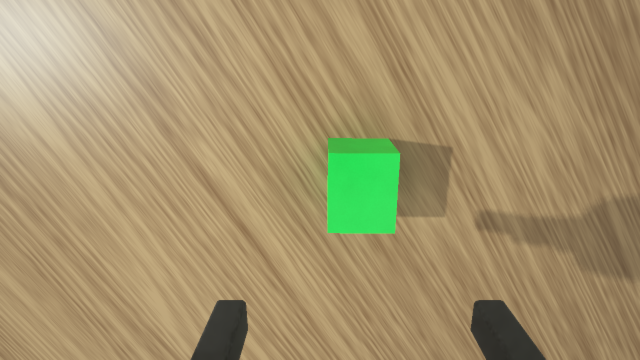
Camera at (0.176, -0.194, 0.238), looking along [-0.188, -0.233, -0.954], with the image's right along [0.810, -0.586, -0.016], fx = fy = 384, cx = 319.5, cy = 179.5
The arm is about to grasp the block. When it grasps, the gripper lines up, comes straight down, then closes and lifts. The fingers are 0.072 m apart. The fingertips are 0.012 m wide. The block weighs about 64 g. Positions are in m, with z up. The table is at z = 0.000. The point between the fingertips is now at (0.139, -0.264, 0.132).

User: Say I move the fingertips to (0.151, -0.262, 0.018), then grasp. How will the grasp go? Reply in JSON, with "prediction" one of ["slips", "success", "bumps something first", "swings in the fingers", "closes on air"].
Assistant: {"prediction": "success"}

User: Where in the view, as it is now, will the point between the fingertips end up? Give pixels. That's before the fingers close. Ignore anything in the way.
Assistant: (358, 182)

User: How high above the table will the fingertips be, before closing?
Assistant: 0.018 m

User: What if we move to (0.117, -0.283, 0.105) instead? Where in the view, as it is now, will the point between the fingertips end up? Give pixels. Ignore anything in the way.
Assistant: (335, 330)

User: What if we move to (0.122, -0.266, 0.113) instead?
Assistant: (321, 307)

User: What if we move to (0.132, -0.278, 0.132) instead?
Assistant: (367, 354)

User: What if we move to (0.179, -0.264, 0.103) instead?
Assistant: (441, 212)

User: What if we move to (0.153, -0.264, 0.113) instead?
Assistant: (387, 261)

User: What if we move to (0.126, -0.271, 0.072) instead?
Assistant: (335, 257)

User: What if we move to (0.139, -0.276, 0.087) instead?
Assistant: (365, 268)

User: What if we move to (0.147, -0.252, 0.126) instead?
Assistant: (357, 263)
